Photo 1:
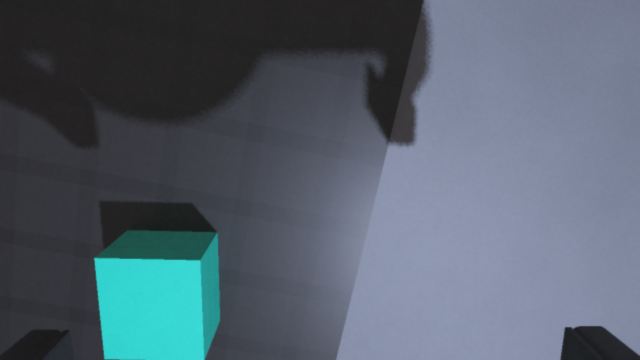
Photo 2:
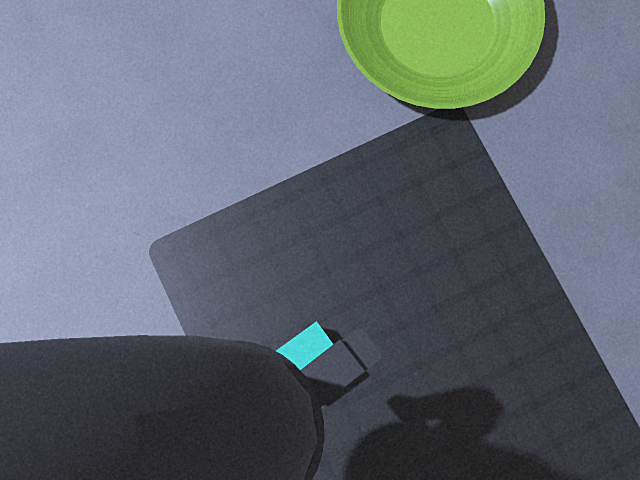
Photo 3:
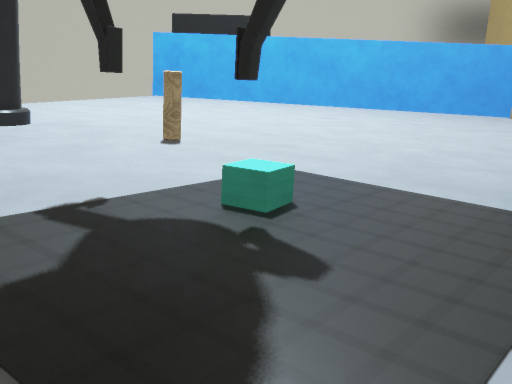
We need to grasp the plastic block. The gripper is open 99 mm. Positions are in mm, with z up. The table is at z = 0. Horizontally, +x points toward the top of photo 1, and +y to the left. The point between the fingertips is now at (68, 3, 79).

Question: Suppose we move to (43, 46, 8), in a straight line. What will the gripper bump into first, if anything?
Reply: Nothing

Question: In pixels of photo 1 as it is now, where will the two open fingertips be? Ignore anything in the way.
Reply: (69, 296) and (334, 294)

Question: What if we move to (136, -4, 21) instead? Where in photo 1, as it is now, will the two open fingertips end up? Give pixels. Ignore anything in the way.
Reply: (171, 30) and (507, 30)

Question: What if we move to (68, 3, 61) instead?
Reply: (115, 311) and (519, 309)

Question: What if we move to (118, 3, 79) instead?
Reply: (38, 109) and (596, 107)
